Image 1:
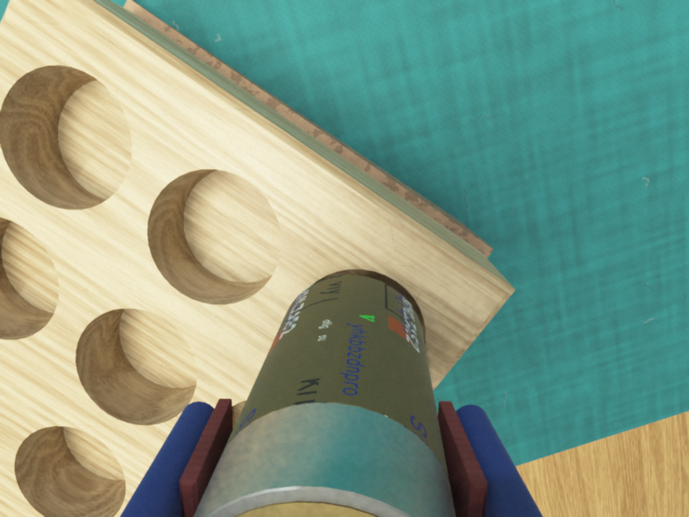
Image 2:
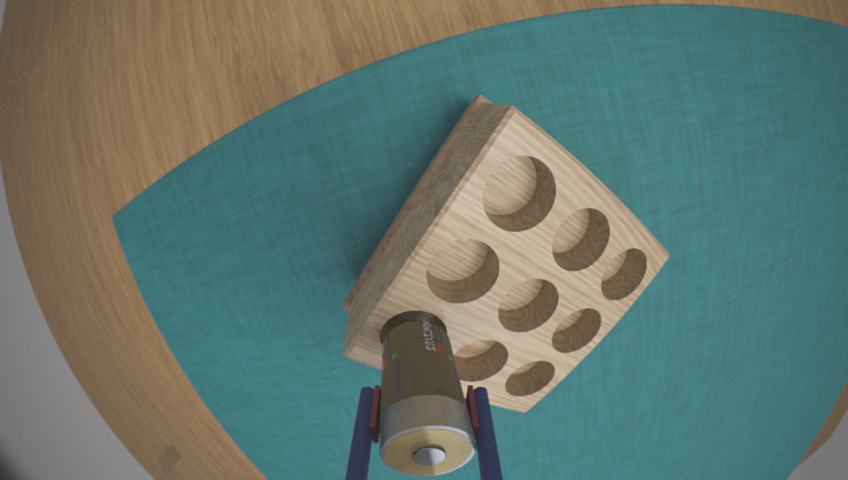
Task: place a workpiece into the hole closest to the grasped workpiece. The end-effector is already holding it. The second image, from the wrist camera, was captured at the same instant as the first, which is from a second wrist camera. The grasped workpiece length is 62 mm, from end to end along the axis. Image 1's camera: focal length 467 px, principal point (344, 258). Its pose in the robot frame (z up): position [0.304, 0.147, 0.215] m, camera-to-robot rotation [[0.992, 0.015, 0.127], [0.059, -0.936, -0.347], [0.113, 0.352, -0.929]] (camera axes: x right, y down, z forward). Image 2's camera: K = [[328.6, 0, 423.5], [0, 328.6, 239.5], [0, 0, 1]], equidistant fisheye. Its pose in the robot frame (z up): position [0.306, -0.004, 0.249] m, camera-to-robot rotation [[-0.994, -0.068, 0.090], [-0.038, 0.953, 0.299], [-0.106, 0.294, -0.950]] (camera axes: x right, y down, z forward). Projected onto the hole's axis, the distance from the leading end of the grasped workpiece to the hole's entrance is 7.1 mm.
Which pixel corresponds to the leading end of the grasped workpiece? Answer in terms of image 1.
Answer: (351, 340)
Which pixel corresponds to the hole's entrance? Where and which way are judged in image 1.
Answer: (357, 334)
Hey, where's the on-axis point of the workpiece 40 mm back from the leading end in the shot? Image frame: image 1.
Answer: (335, 467)
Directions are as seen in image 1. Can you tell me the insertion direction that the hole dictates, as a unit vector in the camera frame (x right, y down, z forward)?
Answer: [0.09, -0.22, 0.97]
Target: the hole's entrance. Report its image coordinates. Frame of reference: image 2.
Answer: (413, 337)
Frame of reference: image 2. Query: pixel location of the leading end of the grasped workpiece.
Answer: (416, 348)
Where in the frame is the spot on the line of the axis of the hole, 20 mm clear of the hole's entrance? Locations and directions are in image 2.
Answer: (417, 366)
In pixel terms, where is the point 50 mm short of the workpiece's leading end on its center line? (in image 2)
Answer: (425, 430)
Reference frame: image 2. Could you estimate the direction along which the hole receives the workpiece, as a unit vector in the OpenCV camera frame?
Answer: [-0.10, -0.42, 0.90]
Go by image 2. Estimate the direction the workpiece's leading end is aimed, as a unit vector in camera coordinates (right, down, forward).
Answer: [-0.08, -0.33, 0.94]
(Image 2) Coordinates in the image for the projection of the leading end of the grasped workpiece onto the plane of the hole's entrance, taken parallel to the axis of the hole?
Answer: (415, 339)
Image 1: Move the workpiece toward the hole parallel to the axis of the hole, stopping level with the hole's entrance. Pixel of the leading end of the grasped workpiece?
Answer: (353, 329)
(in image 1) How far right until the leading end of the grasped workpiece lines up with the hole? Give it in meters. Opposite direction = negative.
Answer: 0.0011
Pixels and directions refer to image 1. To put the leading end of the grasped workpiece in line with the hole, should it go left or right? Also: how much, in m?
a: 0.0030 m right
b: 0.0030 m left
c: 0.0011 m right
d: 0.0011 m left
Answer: c
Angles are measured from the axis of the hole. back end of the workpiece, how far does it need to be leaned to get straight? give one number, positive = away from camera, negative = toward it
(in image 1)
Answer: -5°
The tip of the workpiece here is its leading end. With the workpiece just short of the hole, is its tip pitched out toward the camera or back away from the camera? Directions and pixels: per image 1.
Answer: Out toward the camera
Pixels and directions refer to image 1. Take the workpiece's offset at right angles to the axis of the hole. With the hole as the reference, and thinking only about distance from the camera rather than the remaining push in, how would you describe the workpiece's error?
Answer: Closer to the camera than the target
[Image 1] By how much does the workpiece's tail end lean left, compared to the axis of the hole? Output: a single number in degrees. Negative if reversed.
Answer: -2
